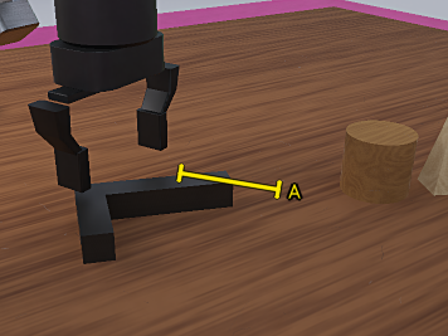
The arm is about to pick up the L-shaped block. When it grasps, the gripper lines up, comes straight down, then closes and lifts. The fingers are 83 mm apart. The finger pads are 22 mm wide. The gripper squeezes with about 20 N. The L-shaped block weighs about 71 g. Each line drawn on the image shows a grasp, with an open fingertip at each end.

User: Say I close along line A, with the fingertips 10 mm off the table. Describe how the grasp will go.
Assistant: It slips out as the fingers close.
